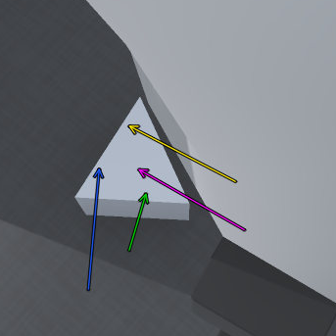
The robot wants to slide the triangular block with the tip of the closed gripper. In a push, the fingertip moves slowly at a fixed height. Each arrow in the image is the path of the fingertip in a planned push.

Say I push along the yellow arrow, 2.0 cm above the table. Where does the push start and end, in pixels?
From (235, 181) to (129, 126)

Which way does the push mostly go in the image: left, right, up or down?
left

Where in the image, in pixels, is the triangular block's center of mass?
(137, 175)

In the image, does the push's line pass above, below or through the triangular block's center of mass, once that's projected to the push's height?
Above it

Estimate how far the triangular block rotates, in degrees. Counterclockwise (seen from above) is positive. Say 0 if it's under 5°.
30
